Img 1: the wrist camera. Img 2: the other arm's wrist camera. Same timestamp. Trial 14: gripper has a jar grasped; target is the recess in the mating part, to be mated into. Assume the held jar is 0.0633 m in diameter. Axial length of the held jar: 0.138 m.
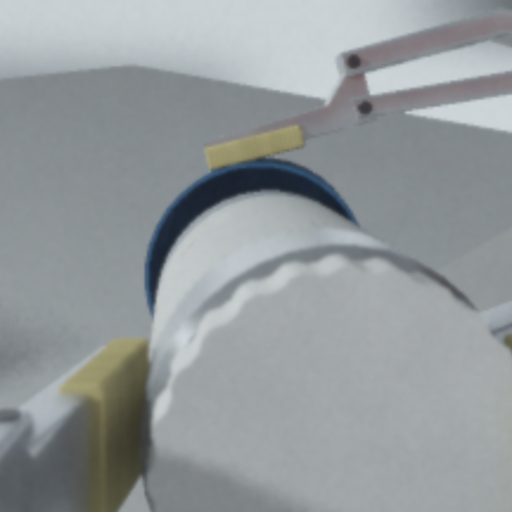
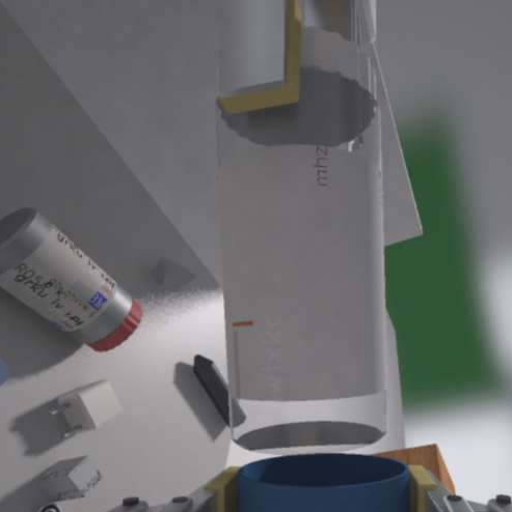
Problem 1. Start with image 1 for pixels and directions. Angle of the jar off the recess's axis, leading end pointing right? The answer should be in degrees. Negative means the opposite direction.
-6.3
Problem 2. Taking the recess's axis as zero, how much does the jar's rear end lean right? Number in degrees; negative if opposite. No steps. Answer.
6.3
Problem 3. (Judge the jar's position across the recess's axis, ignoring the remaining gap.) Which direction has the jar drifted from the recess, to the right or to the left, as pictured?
It has drifted to the right.
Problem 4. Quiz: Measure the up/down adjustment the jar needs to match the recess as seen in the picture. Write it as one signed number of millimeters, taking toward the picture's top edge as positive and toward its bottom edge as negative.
+4.8 mm
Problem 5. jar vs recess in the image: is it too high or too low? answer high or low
low
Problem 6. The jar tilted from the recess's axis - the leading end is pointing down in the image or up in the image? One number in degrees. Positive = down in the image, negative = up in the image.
0.1
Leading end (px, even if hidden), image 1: [267, 297]
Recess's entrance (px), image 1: [258, 274]
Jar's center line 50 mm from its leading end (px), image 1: [286, 335]
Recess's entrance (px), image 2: [324, 466]
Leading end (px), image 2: [310, 435]
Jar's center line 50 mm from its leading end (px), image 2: [306, 312]
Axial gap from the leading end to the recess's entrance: 13.2 mm
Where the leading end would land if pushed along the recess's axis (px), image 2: [310, 467]
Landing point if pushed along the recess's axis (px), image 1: [268, 289]
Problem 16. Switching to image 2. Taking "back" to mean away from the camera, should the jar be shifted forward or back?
back
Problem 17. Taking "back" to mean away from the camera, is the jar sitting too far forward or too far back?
too far forward
